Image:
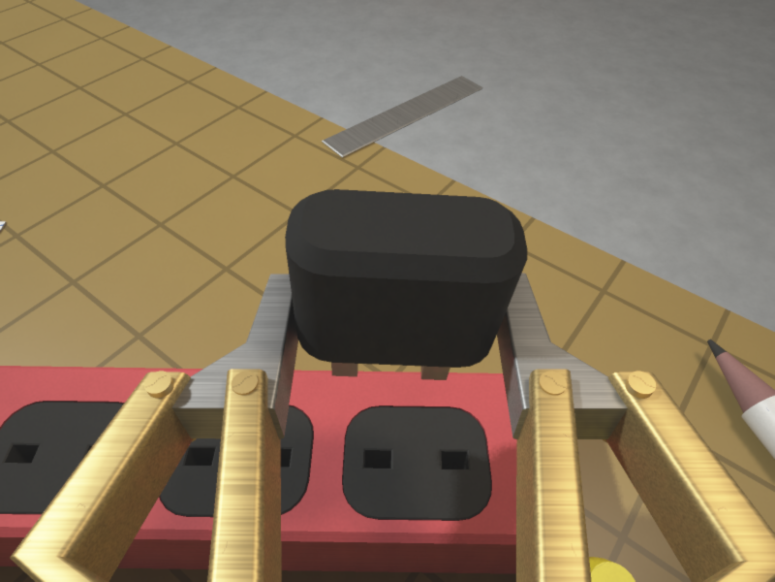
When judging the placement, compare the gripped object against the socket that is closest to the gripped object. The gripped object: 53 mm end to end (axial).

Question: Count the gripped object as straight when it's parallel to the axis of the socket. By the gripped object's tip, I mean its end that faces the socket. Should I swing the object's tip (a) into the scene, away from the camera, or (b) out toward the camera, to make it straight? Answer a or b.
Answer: b

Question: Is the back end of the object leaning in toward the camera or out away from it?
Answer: toward

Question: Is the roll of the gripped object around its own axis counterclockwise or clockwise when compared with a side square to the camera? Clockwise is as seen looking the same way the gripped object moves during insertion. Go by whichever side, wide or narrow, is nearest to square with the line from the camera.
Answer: counterclockwise

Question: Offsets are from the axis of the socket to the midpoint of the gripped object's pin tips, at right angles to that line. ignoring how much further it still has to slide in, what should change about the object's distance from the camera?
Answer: make it closer

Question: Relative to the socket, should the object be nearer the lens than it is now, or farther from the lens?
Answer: Nearer

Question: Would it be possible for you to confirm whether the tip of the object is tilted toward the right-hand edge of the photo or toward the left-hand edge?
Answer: It is tilted toward the left-hand edge.

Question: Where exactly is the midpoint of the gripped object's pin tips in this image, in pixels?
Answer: (389, 372)

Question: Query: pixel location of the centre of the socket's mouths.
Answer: (416, 459)

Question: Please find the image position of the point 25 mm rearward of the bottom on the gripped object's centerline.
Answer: (396, 315)

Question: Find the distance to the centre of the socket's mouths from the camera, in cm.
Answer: 16.3 cm

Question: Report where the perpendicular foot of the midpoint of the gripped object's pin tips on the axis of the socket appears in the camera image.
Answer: (423, 403)

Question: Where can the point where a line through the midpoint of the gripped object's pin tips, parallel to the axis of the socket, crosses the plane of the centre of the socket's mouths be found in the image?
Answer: (387, 430)
